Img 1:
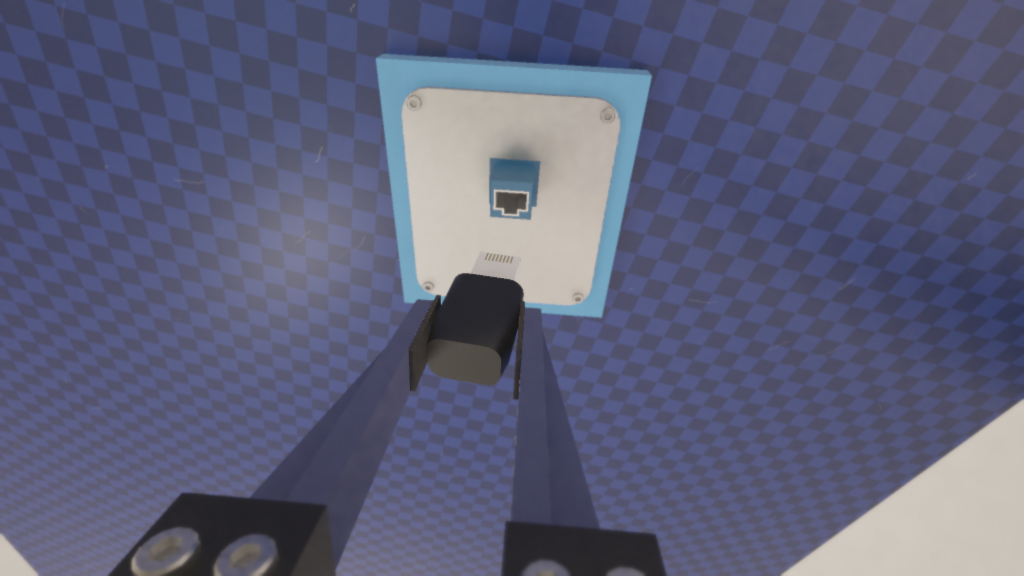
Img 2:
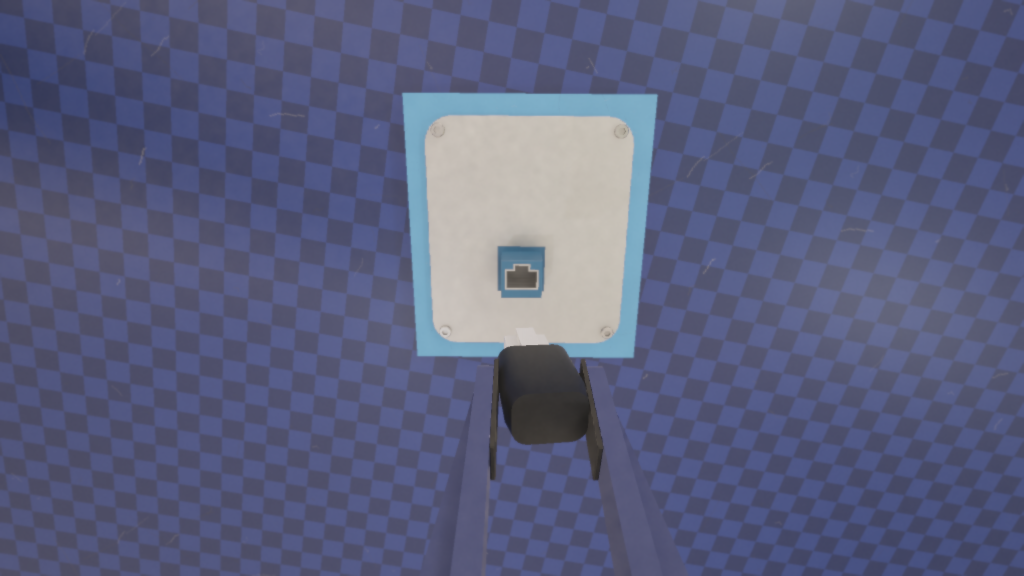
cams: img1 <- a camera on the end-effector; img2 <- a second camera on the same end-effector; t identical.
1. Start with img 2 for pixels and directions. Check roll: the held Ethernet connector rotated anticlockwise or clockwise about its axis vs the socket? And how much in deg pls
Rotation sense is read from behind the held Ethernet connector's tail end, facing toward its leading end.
0°
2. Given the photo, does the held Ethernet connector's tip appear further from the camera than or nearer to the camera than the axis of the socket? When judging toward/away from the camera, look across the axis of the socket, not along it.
Further
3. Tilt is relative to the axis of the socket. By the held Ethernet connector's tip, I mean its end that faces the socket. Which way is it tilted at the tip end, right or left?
left
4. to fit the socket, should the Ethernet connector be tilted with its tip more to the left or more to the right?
right
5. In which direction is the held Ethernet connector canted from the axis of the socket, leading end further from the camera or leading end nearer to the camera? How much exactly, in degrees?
Further, 1°
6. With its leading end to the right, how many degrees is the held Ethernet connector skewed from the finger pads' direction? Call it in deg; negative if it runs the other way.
-7
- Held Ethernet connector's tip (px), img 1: (500, 263)
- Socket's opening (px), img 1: (511, 200)
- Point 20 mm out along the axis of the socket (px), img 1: (507, 226)
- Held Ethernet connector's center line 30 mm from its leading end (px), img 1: (474, 334)
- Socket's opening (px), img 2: (521, 279)
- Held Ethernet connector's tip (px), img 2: (523, 345)
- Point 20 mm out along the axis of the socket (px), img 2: (522, 295)
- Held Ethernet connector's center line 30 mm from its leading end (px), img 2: (542, 397)
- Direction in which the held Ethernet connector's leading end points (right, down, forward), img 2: [-0.12, -0.27, 0.95]
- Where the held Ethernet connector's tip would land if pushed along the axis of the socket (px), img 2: (521, 292)
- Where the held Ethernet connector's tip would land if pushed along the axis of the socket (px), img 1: (512, 188)
